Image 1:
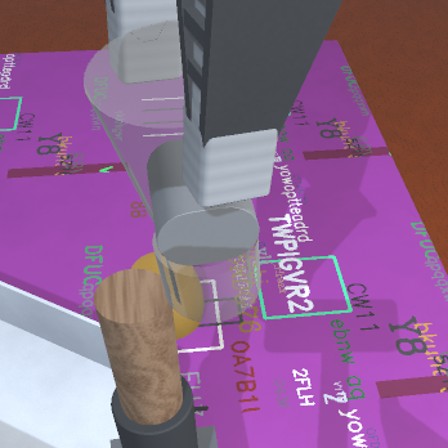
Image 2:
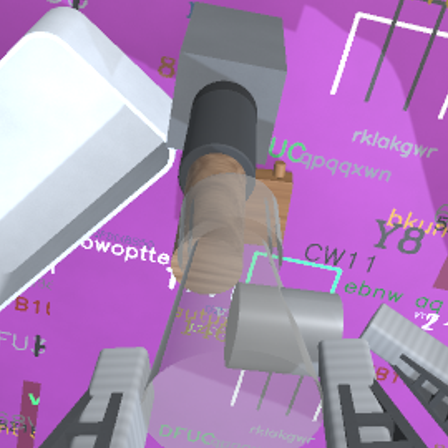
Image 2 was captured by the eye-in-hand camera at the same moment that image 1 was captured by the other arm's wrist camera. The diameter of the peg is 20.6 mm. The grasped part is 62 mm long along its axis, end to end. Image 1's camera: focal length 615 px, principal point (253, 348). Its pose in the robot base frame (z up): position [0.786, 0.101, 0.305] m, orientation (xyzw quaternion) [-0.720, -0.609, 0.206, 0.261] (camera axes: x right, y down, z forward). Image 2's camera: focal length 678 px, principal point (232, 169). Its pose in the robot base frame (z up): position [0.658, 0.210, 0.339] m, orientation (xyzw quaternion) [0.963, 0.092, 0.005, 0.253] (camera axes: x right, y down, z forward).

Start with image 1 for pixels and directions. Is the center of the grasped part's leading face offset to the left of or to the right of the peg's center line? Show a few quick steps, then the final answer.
Leading end at (212, 284), peg at (132, 295)
Gap along the axis ≈ 3.3 mm
Pushed straight on, it lands at (213, 293)
Its miss has a component of 80.6 px to the right
Scale that way ≈ 3.7 px/mm
Offset = 80.6 / 3.7 = 21.8 mm
So: right
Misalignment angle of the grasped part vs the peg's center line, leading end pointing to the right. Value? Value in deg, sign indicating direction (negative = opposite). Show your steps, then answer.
Leading end at (212, 284)
50 mm back along its center line: (187, 124)
If it were straight, that would be at (205, 112)
The difference has a component of 19.9 px to the left
At about 4.91 px/mm, that's 19.9 / 4.91 = 4.1 mm
Its back end leans asin(4.1 / 50) = 5° that way, so its leading end points to the right
So: 5
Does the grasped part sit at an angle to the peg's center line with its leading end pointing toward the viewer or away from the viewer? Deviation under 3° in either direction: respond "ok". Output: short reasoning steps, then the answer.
Leading end at (212, 284)
50 mm back along its center line: (187, 124)
If it were straight, that would be at (205, 112)
The difference has a component of 9.0 px toward the viewer
At about 2.7 px/mm, that's 9.0 / 2.7 = 3.3 mm
Its back end leans asin(3.3 / 50) = 4° that way, so its leading end points away from the viewer
So: away
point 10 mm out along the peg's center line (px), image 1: (127, 268)
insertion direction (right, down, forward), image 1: [-0.02, 0.63, 0.78]
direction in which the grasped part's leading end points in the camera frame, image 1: [0.05, 0.56, 0.82]
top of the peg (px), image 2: (206, 266)
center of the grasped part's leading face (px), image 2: (229, 211)
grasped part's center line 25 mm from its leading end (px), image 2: (230, 277)
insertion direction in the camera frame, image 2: [0.04, -0.49, 0.87]
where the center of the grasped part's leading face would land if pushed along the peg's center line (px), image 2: (230, 205)
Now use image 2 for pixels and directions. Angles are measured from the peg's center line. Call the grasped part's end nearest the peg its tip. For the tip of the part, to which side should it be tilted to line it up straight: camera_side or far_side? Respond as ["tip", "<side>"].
["tip", "far_side"]
